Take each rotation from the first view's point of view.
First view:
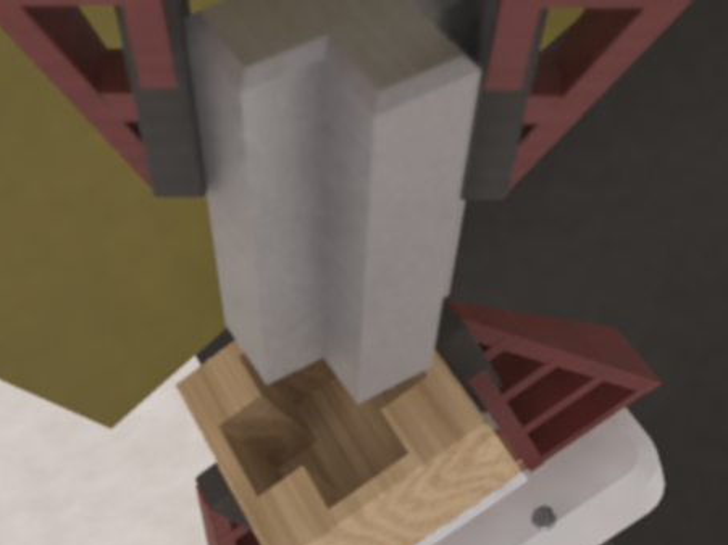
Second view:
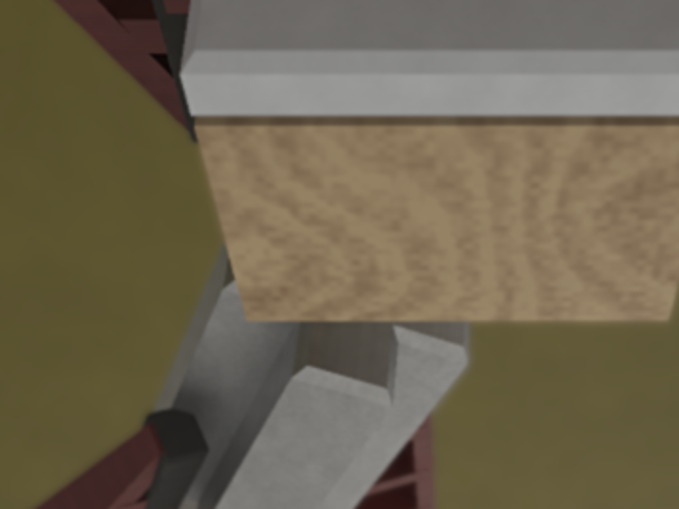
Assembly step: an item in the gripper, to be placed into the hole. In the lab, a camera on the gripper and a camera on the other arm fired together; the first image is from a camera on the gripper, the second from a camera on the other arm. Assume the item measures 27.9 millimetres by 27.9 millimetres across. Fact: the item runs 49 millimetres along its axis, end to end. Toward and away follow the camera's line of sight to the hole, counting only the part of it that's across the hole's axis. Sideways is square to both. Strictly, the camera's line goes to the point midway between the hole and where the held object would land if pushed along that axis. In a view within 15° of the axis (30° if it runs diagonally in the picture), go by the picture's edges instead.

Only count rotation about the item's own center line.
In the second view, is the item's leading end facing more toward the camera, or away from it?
Toward
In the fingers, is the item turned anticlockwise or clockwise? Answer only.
Anticlockwise
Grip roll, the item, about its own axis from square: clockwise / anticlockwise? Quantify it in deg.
Anticlockwise, 31.4 degrees
